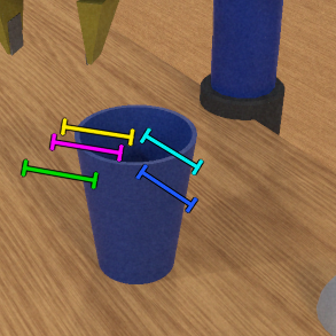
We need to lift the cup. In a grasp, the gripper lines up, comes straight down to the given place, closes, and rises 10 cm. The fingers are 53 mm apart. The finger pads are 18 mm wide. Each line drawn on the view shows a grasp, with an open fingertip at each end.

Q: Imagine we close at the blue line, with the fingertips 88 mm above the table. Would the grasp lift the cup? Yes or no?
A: Yes
